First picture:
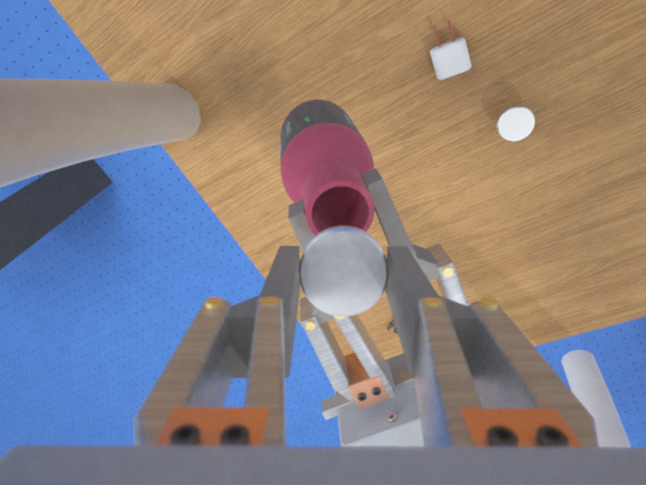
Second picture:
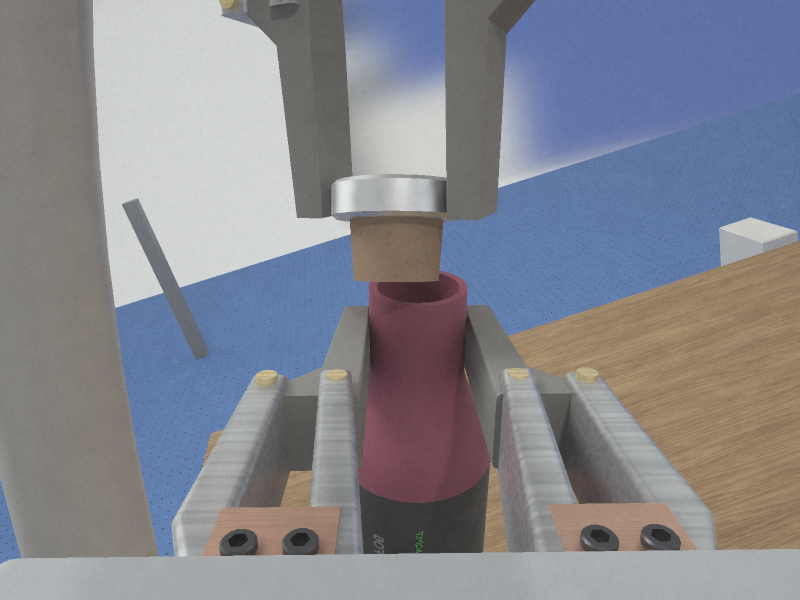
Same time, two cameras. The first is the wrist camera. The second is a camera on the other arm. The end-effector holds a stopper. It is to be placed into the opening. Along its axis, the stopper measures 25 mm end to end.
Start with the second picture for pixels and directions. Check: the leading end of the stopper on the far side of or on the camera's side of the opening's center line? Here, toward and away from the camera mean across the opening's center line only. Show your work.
The second picture: leading end at (396,280), opening at (417,285)
The first picture: leading end at (342,260), opening at (340,213)
Let g be the gap along the axis, d the offset away from the second picture's camera, and s the offset to the right in the second picture
s ≈ -6.0 mm
In the second picture it looks 1.4 mm out along the axis: 0.92 g + 0.38 d + 0.01 s = 1.4
In the first picture it looks 19.0 mm out along the axis: 0.42 g - 0.91 d - 0.08 s = 19.0
Solving: g = 8.4 mm, d = -16.5 mm
So: camera's side
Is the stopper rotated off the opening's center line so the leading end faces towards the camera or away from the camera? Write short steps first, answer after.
If it were straight, the stopper would be seen about 68° from end-on
It's seen about 88° from end-on
Its tail end leans 88 - 68 = 20° away from the camera, so its leading end points towards the camera
So: towards
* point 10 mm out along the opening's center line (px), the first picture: (343,223)
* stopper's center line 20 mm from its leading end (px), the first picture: (343,270)
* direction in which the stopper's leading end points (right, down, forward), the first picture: [0.04, -0.16, 0.99]
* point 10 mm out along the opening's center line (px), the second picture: (418,253)
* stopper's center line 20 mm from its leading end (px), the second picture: (396,202)
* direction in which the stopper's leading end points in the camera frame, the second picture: [0.00, 1.00, 0.08]
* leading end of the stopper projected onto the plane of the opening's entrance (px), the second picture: (396,309)
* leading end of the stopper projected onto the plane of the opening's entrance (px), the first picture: (340,250)
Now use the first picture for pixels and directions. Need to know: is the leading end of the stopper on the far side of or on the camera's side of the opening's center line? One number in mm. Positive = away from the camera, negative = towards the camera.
17.2
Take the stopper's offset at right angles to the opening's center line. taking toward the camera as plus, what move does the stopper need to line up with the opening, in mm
+17.2 mm
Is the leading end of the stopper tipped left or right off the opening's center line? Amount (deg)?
right, 2°
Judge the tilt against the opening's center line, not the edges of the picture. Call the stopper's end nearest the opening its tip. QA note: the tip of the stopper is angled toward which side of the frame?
Right
